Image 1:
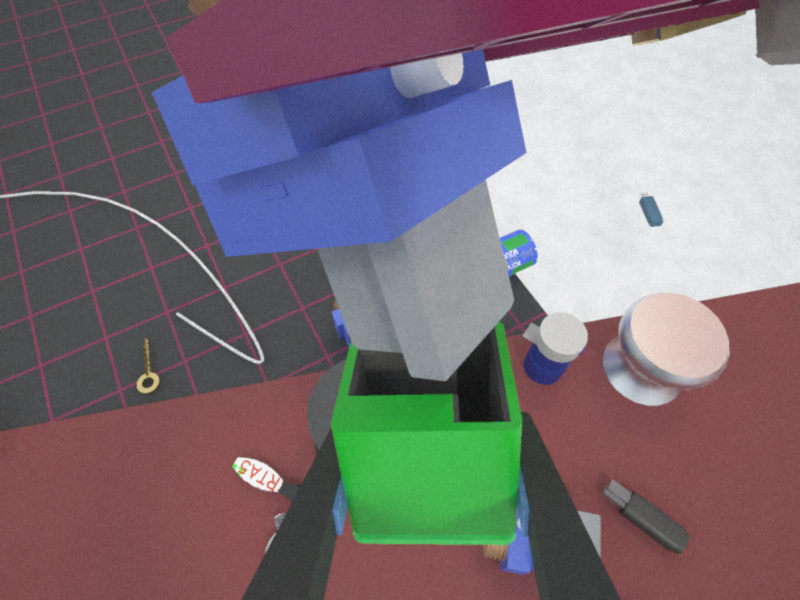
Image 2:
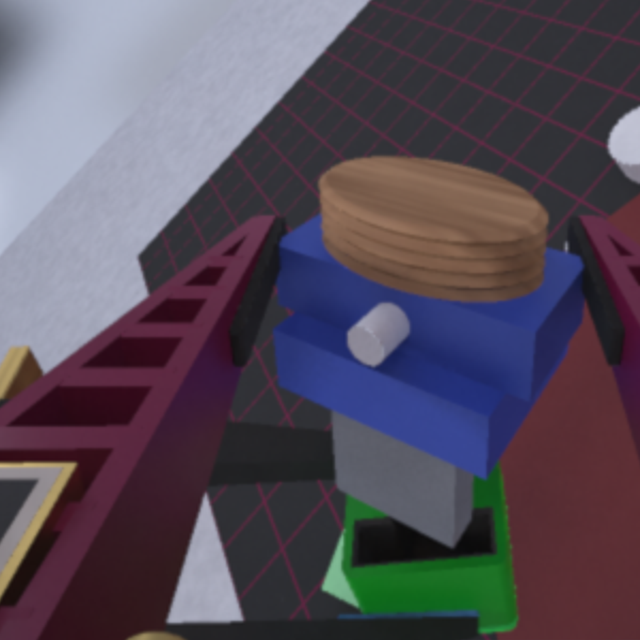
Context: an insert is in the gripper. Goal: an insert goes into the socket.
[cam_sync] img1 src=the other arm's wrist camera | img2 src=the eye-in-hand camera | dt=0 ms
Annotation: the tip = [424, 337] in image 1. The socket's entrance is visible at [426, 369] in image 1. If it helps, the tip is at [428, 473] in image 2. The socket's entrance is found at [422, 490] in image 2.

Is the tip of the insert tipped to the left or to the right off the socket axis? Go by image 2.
left
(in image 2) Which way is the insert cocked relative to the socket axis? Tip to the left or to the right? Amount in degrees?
11 deg left
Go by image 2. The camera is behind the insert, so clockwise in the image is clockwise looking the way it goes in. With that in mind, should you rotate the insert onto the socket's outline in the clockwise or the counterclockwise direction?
Rotate it in the counterclockwise direction.
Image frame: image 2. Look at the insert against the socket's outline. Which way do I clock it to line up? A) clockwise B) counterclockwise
B
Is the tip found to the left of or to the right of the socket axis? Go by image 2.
right
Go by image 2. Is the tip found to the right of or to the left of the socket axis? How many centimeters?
0.2 cm right
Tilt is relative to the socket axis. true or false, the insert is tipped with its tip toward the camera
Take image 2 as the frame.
true
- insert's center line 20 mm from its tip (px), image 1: [394, 241]
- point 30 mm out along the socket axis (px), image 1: [416, 228]
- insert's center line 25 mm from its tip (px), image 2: [428, 378]
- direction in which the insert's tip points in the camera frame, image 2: [0.00, 0.91, 0.41]
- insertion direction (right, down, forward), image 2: [0.14, 0.79, 0.60]
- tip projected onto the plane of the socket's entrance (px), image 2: [432, 488]
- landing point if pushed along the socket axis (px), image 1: [425, 362]
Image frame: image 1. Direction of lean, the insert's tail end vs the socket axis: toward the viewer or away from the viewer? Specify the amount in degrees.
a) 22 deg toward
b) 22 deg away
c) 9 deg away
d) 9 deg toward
c
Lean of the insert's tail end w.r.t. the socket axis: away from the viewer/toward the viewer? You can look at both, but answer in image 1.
away
